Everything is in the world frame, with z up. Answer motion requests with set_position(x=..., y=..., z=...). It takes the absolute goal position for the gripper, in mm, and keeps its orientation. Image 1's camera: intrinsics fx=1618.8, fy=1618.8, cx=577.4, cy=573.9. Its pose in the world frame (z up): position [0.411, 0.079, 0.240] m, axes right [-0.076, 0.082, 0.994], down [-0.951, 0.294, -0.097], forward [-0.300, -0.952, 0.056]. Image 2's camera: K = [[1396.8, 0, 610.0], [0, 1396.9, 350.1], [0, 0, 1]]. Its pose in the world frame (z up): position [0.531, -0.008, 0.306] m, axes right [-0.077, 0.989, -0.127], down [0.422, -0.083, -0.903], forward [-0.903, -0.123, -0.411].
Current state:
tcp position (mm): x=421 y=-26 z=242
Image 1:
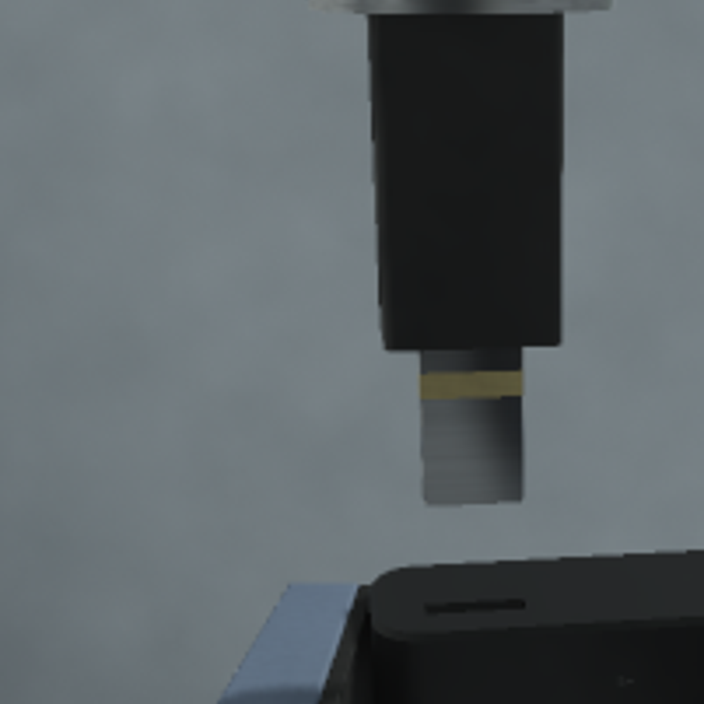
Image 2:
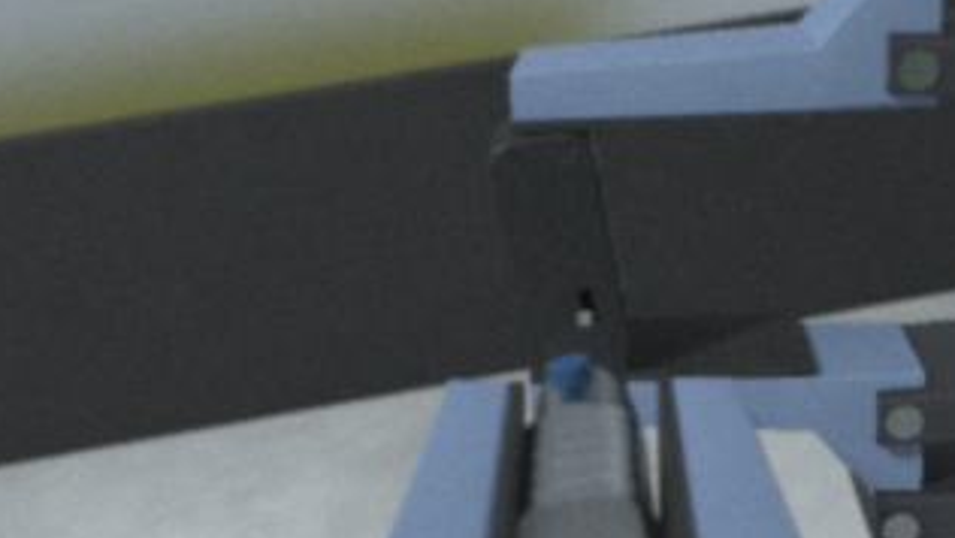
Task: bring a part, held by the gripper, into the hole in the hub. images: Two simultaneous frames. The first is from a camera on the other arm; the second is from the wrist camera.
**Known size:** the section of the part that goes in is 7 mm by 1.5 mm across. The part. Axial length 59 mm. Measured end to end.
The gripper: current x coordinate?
421
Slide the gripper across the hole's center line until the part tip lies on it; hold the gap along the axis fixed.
set_position(x=421, y=-26, z=242)
